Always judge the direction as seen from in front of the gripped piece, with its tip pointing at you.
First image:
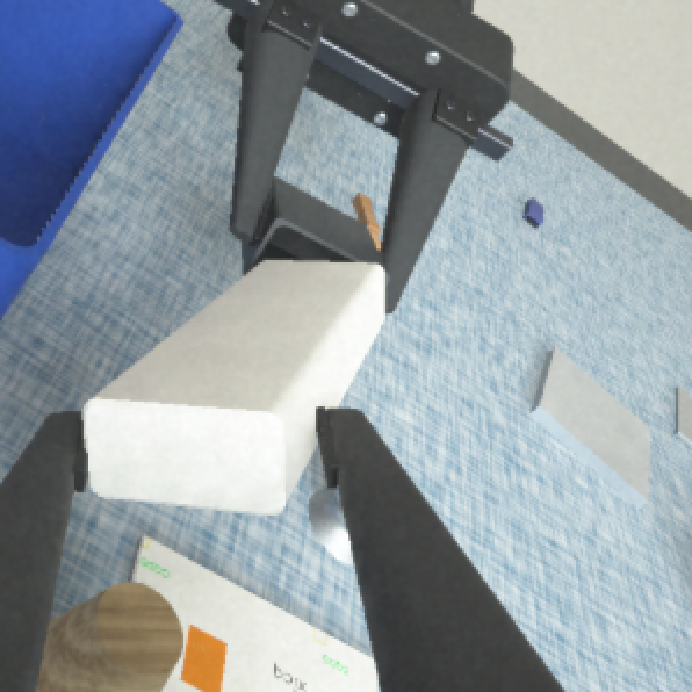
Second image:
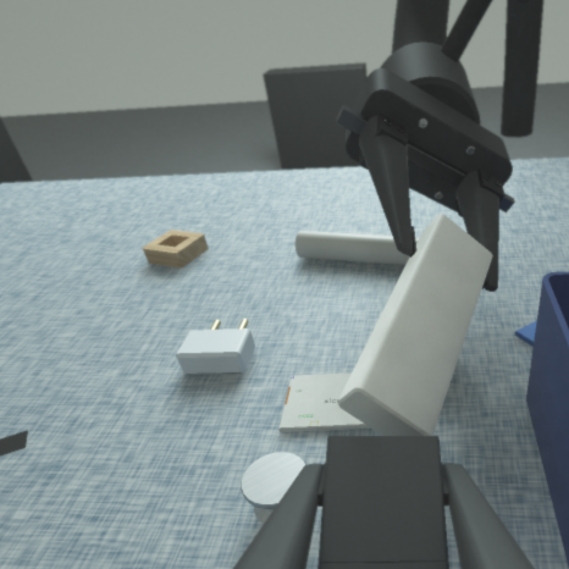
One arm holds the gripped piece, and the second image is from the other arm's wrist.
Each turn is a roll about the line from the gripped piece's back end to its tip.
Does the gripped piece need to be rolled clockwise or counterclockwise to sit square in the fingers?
counterclockwise
